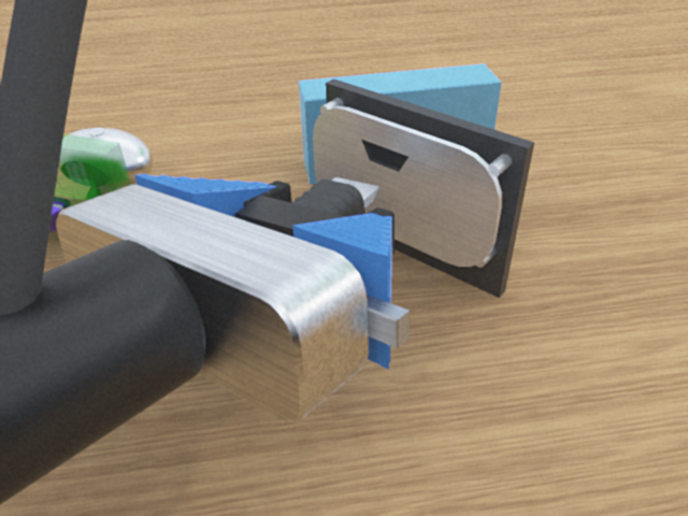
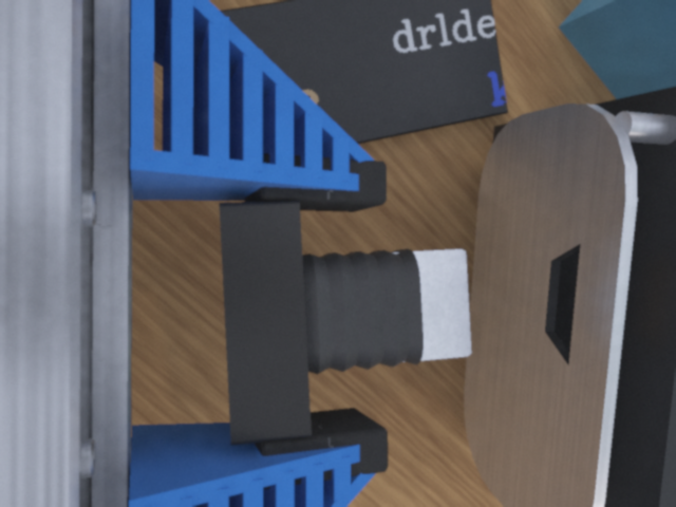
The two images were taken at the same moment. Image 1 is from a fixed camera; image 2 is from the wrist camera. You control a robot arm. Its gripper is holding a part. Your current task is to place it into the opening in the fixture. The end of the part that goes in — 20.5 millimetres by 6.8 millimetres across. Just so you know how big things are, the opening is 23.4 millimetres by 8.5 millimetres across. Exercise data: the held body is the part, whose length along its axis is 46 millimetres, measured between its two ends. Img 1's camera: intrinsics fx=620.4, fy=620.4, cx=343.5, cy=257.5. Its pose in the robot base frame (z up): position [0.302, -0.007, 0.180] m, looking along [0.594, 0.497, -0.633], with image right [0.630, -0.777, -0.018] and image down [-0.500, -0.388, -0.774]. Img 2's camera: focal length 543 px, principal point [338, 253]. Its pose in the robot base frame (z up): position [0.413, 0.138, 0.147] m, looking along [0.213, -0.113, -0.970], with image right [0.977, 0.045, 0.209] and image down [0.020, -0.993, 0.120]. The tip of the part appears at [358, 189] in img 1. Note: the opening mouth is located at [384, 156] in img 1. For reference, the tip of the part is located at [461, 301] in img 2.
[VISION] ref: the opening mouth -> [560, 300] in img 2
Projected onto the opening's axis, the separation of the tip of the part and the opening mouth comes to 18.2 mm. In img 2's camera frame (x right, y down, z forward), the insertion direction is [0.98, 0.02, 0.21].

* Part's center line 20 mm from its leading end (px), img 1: [327, 214]
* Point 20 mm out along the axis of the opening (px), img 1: [353, 178]
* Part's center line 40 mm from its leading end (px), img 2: [257, 315]
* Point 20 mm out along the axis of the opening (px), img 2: [465, 300]
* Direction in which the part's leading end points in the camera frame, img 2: [0.98, -0.05, 0.20]
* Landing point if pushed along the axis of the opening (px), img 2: [544, 301]
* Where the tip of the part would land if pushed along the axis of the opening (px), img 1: [386, 169]
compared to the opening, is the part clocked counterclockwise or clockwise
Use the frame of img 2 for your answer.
counterclockwise
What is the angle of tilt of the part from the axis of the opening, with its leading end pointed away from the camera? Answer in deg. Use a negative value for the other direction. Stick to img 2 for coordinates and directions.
-1
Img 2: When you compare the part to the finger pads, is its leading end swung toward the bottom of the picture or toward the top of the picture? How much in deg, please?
Up, 3°
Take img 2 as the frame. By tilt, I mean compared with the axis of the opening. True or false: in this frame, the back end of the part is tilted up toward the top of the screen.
False
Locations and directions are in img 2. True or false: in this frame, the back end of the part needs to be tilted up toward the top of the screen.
True
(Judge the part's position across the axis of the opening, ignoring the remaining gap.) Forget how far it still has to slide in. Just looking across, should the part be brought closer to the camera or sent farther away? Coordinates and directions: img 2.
closer
